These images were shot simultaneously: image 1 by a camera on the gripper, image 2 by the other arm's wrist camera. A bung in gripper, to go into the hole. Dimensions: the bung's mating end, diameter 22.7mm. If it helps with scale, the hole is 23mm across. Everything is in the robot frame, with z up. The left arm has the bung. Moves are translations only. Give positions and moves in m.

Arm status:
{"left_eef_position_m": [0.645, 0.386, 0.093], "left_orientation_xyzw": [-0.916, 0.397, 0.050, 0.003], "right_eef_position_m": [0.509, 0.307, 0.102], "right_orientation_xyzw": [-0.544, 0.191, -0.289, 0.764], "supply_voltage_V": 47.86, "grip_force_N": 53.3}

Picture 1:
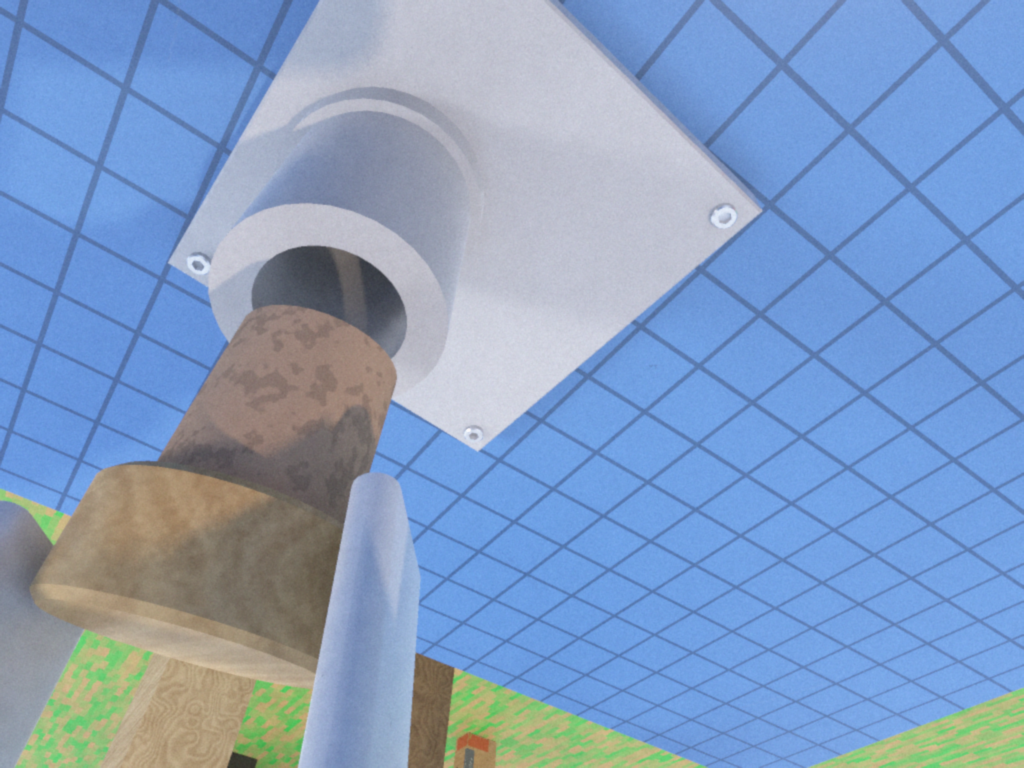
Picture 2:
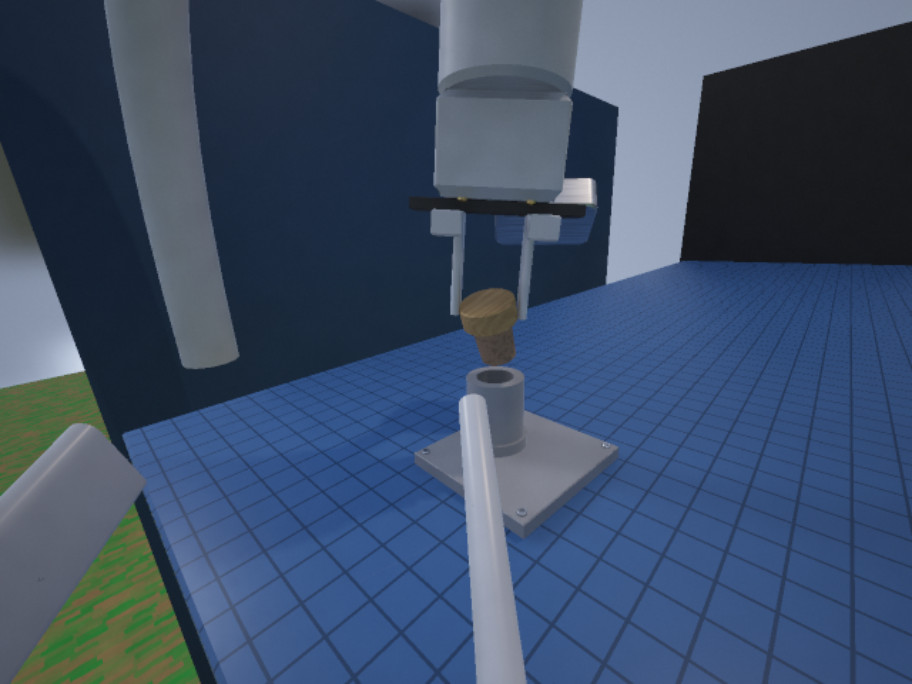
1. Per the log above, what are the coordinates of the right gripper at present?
[0.509, 0.307, 0.102]
